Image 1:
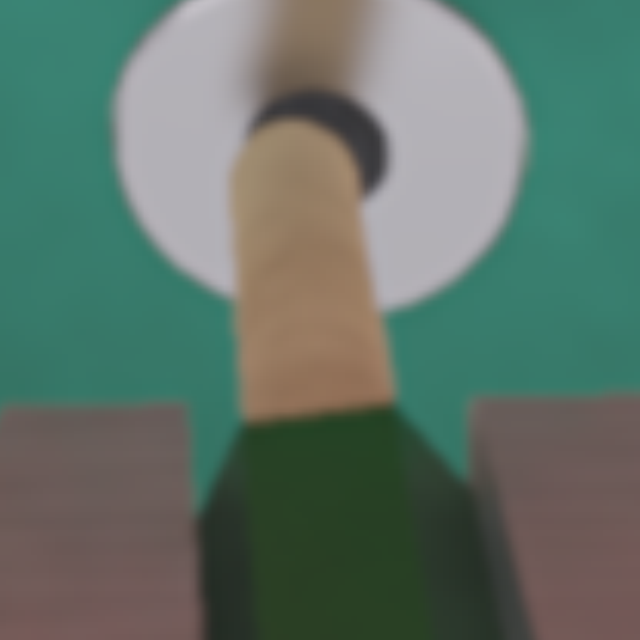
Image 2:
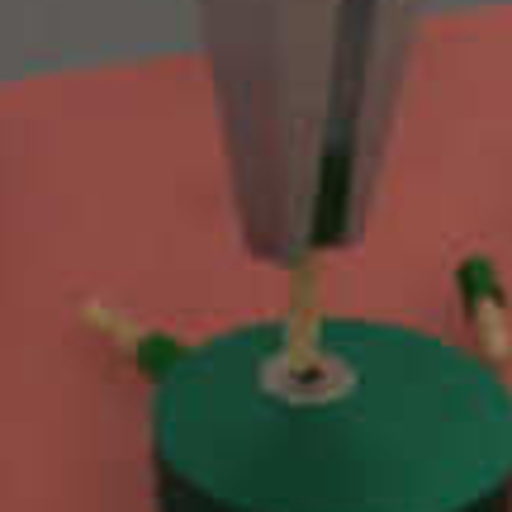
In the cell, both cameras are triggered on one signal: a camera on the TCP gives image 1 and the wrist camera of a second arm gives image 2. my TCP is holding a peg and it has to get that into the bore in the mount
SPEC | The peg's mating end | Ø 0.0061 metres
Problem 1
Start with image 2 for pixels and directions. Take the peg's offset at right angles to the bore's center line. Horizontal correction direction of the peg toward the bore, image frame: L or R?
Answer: R

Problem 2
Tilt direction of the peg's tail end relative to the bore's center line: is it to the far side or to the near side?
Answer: far side

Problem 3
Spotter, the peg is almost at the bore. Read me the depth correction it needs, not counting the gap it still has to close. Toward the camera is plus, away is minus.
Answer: -0.7 mm
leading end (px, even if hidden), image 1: (288, 156)
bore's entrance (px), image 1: (317, 152)
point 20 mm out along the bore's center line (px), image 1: (296, 421)
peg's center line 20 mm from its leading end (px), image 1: (317, 394)
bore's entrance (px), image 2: (306, 374)
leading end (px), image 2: (300, 370)
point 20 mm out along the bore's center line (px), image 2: (309, 291)
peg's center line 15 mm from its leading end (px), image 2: (303, 304)
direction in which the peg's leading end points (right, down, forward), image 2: [-0.01, 0.92, 0.39]
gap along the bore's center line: 1.4 mm
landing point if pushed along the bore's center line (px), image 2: (300, 375)
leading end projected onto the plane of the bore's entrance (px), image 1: (290, 140)

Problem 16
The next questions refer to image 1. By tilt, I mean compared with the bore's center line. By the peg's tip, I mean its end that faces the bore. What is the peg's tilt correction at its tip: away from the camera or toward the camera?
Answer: The tip needs 6° toward the camera.

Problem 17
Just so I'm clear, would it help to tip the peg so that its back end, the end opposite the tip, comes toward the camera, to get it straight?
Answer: No
